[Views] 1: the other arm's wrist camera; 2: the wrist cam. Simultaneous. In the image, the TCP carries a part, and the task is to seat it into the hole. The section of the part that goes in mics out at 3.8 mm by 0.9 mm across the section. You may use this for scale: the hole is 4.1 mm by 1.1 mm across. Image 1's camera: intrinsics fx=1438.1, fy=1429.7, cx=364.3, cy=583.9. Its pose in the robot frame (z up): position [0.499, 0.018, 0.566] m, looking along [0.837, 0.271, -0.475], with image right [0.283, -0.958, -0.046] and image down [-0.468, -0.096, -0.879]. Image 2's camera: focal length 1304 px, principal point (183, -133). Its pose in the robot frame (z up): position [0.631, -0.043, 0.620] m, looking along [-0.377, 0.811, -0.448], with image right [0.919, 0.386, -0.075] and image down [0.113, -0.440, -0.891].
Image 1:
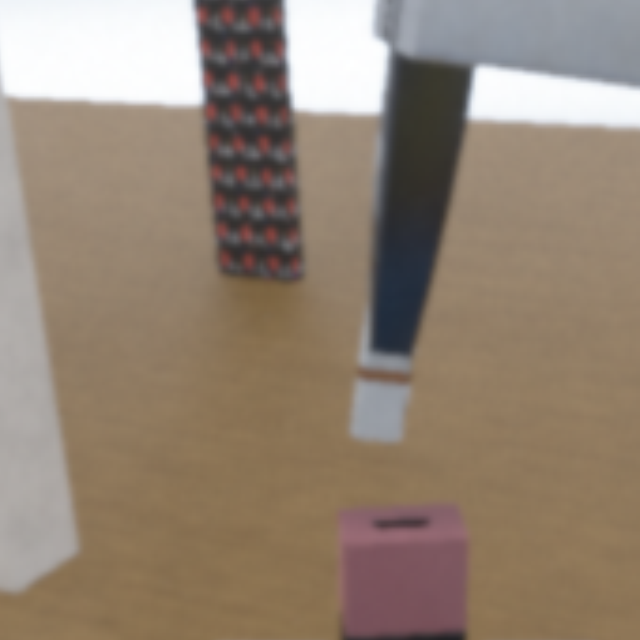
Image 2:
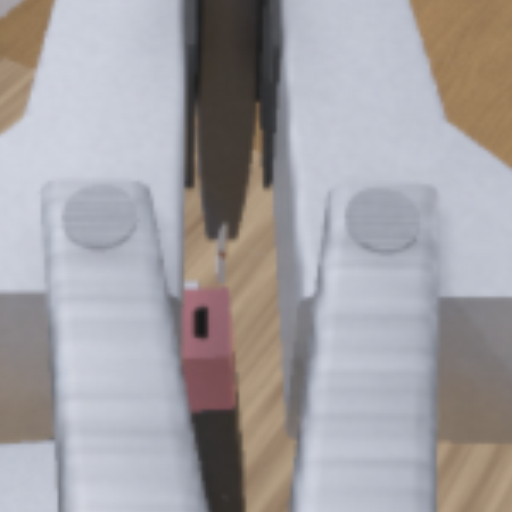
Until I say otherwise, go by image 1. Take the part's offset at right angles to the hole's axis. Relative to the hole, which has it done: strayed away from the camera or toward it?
away
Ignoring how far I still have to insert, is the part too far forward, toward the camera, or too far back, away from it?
It's too far back.
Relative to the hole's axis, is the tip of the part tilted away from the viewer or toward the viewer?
Toward
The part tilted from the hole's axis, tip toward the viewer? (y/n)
Yes
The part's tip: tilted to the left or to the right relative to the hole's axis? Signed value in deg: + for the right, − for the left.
-8.4
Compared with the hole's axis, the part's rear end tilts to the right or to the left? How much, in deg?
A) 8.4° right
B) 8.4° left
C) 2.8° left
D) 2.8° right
A
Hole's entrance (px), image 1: (401, 523)
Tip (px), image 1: (376, 438)
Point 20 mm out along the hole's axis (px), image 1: (401, 248)
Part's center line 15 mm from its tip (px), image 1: (406, 227)
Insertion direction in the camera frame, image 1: [0.01, 0.88, 0.48]
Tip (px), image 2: (220, 268)
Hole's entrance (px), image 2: (200, 322)
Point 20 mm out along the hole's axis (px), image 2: (184, 169)
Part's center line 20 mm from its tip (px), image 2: (224, 133)
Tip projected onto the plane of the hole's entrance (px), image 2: (223, 309)
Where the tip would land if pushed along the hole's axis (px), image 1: (377, 510)
